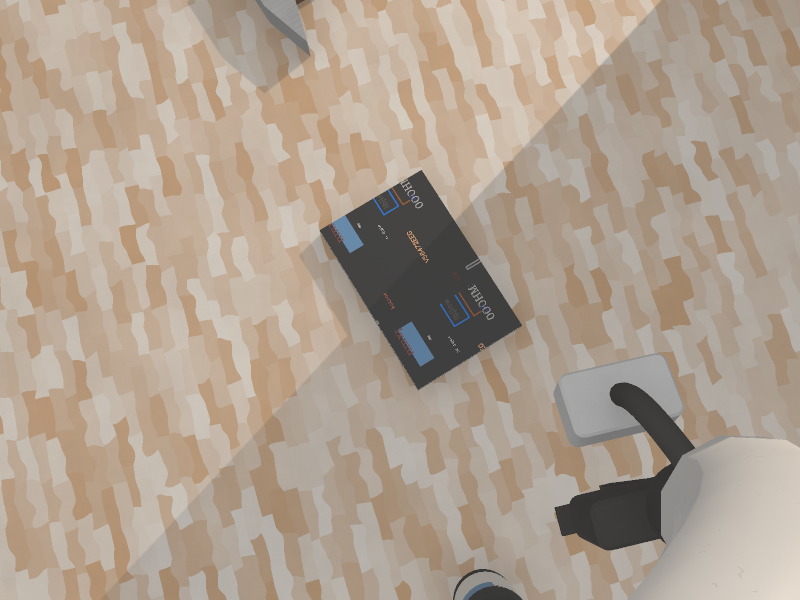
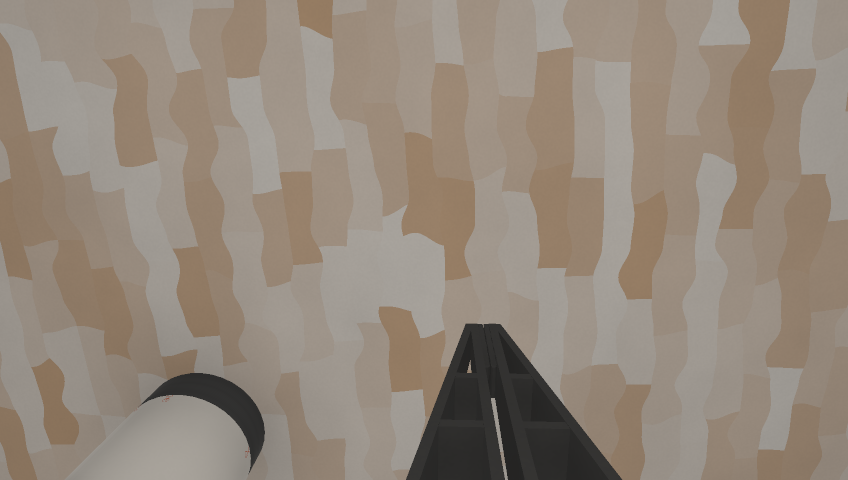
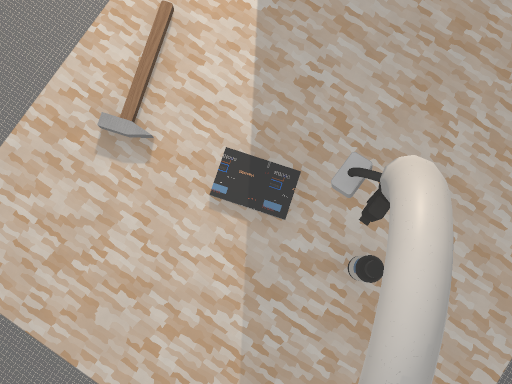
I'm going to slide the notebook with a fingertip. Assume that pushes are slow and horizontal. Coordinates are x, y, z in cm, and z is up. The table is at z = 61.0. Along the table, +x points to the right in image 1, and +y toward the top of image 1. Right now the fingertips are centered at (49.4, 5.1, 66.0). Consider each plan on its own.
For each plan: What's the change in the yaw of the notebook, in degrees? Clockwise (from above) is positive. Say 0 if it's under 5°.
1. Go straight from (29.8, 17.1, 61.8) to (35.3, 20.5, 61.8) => 0
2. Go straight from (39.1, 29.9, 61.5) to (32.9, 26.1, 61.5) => -28
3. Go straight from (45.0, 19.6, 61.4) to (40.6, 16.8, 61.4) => 20
